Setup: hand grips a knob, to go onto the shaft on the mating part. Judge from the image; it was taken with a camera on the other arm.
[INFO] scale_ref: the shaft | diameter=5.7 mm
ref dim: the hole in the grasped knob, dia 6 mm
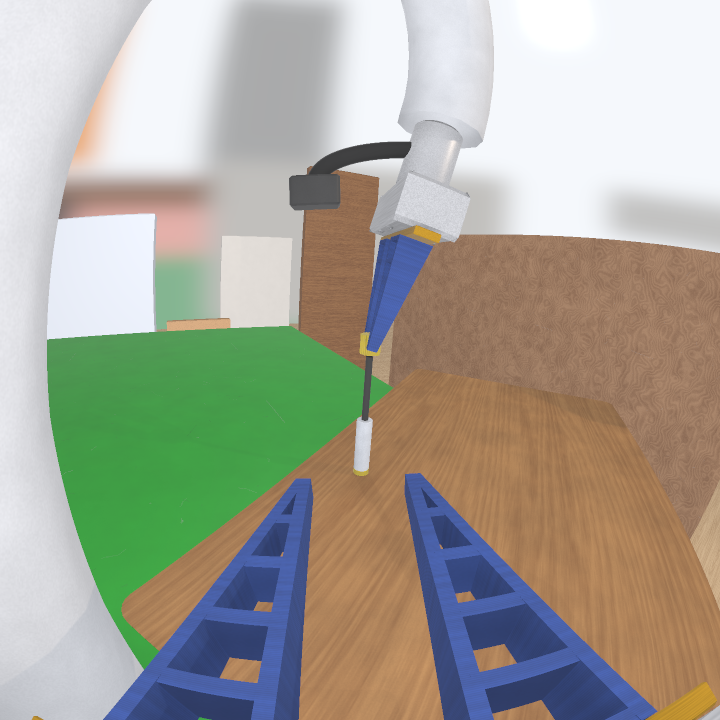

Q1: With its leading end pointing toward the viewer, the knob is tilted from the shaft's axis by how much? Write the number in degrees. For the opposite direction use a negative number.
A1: 0

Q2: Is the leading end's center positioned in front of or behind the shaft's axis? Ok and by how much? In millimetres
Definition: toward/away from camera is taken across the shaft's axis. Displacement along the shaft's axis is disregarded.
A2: Can't tell exactly from this view: somewhere between 2.0 mm in front and 12.0 mm behind. A closer look or another angle would help.

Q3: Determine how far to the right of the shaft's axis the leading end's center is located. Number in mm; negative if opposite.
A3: 0.0

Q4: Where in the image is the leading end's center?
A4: [369, 353]

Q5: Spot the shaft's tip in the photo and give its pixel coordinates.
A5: [369, 356]

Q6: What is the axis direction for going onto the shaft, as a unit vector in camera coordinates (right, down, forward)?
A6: [-0.06, 0.96, 0.26]

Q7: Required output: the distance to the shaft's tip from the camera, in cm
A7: 29.2 cm

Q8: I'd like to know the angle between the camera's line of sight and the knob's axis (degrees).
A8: 76

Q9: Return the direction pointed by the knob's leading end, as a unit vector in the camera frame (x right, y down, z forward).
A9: [-0.06, 0.96, 0.26]

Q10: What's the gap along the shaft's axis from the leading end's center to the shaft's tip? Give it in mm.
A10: 2.4 mm

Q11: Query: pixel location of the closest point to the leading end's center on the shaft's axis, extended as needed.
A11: [369, 353]

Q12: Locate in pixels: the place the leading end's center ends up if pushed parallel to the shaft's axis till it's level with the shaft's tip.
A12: [369, 356]
